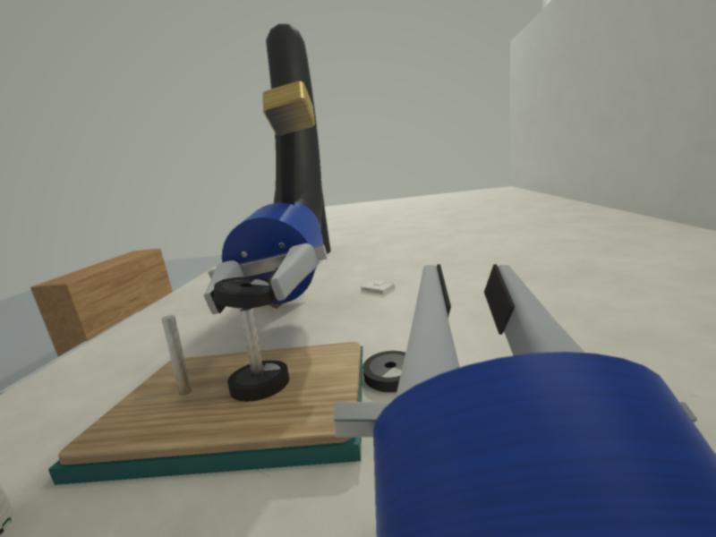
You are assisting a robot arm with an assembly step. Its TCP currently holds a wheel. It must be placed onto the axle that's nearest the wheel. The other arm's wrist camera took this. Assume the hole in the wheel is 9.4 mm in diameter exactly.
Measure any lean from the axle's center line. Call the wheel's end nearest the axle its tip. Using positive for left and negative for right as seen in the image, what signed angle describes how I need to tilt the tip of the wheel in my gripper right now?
-9.9°

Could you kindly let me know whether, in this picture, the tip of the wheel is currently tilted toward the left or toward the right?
The tip is tilted toward the left.

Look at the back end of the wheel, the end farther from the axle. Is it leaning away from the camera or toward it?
Toward it

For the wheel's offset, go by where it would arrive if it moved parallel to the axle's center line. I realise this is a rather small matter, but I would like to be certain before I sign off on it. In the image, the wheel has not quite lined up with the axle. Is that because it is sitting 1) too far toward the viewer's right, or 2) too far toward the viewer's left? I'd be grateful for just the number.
1
